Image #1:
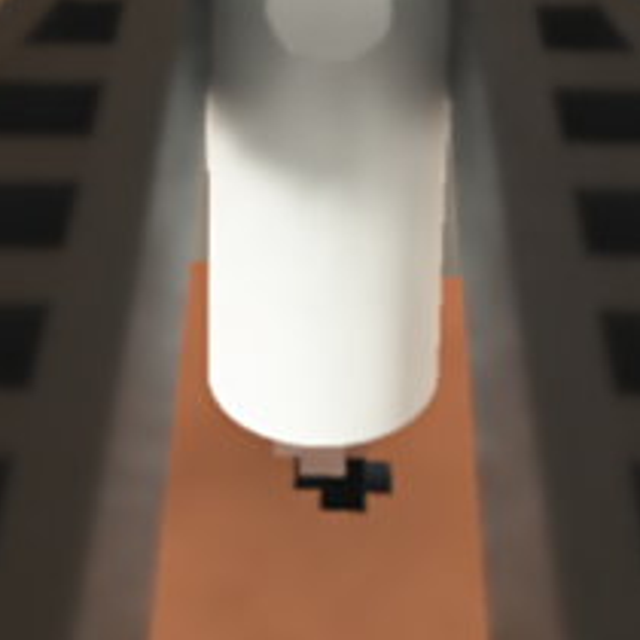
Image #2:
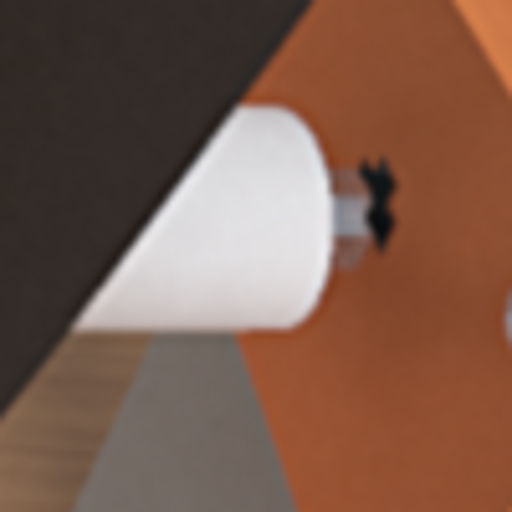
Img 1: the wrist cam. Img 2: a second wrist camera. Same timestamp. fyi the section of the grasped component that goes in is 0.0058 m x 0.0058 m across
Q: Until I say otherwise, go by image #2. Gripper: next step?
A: Swing the grasped component's back end 2° up in the image and 3° away from the camera, pivoting on its tip. Move the grasped component 0.9 mm up in the image and 1.1 mm away from the camera. Then slide it straight in.
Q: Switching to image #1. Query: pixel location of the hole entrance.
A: (343, 475)
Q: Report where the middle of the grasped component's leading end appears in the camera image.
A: (322, 441)
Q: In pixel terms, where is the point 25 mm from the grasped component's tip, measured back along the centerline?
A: (328, 77)
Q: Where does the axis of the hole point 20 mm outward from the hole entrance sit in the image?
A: (370, 192)
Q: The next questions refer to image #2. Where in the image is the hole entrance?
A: (373, 205)
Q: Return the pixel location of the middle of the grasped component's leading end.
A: (347, 218)
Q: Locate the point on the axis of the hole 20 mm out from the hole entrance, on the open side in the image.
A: (78, 185)
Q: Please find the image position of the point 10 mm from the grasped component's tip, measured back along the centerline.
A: (205, 216)
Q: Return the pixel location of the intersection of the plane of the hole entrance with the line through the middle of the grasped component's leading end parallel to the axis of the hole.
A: (380, 221)
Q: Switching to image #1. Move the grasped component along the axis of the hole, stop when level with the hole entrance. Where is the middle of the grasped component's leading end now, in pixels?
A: (319, 474)
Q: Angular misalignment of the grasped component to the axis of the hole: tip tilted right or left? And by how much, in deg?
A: Right, 4°
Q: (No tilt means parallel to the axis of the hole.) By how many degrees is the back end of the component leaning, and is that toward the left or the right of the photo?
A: 4°, toward the left.
